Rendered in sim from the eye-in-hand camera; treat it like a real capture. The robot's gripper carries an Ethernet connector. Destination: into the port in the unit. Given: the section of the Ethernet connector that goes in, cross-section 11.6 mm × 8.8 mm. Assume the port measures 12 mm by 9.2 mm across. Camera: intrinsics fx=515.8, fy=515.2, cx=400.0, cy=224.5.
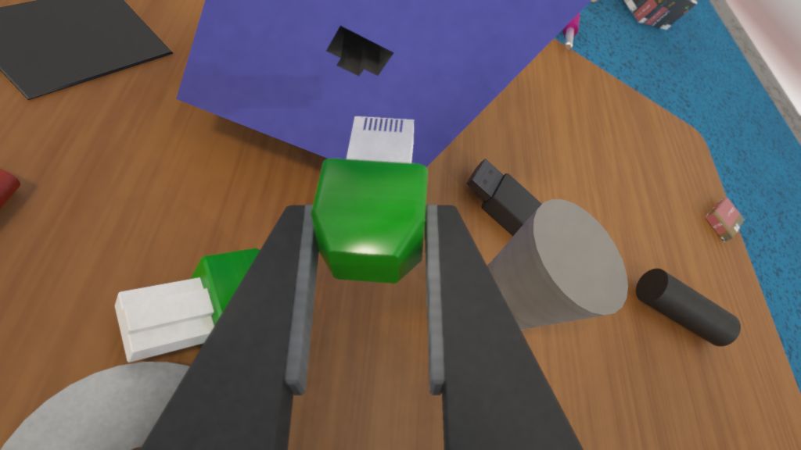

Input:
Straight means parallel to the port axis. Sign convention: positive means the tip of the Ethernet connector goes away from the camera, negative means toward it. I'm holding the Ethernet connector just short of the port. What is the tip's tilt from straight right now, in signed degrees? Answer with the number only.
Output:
2
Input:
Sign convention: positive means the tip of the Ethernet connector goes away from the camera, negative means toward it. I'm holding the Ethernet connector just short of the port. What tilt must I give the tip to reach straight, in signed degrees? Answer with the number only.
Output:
-2
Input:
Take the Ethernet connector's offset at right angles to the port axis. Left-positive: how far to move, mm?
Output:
6.5 mm
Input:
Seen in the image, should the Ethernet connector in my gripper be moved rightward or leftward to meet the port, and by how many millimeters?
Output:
Leftward, 6.5 mm
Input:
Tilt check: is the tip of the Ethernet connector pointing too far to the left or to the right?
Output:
right
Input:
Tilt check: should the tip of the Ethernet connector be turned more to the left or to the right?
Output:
left
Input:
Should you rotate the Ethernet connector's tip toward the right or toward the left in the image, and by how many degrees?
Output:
Toward the left, 3°
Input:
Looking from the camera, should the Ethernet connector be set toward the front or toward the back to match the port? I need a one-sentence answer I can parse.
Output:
It should be set toward the front.
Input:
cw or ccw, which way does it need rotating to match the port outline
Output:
cw
